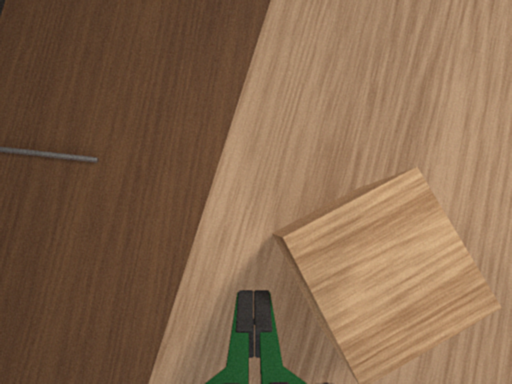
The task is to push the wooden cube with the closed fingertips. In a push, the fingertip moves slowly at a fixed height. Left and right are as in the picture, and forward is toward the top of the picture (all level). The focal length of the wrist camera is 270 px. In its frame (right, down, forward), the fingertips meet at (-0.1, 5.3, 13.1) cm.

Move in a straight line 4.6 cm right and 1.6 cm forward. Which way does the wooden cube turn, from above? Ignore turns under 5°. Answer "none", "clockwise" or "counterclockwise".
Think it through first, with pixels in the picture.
The push goes from (253, 302) to (347, 267).
In the picture, it goes mostly right.
The center of mass is at (359, 261).
The push's line passes through the center of mass.
Pushing right, through the center of mass, slides it with almost no turn.
Answer: none
